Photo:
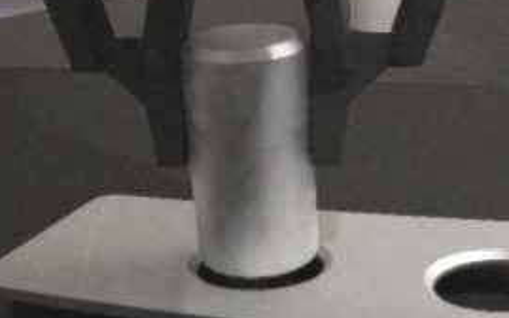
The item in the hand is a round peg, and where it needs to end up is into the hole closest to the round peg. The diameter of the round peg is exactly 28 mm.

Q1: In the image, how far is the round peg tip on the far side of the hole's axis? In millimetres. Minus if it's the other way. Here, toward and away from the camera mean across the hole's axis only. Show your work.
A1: Tip at (259, 255), hole at (260, 260)
Gap along the axis ≈ 1.2 mm
Pushed straight in, it lands at (259, 260)
Its miss has a component of 0.1 px towards the camera
Scale that way ≈ 1.61 px/mm
Offset = 0.1 / 1.61 = 0.1 mm
Final answer: -0.1
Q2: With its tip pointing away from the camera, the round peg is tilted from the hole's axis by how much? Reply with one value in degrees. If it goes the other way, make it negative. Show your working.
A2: If it were straight, the round peg would be seen about 68° from end-on
It's seen about 63° from end-on
Its tail end leans 68 - 63 = 5° towards the camera, so its tip points away from the camera
Final answer: 5
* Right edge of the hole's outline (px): (324, 257)
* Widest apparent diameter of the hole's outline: 128 px
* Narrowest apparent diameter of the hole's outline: 49 px
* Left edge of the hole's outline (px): (196, 263)
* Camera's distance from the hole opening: 22.3 cm
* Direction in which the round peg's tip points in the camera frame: [0.06, 0.95, 0.29]
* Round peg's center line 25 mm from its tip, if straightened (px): (254, 154)
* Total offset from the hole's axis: 0.2 mm
